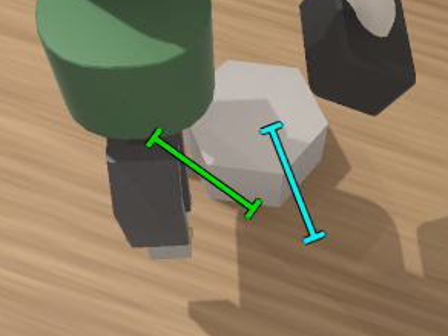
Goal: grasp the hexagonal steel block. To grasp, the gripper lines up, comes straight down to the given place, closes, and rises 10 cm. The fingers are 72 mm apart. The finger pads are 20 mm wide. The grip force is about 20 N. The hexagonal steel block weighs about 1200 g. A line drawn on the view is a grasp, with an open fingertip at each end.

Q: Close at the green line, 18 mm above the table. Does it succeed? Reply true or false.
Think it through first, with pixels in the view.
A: Open fingertips: (154, 137) and (253, 208)
Way in: clear.
The fingers overlap it by 18 mm from their tips.
They meet a corner or a slope.
That's too steep for friction to hold.
Answer: false
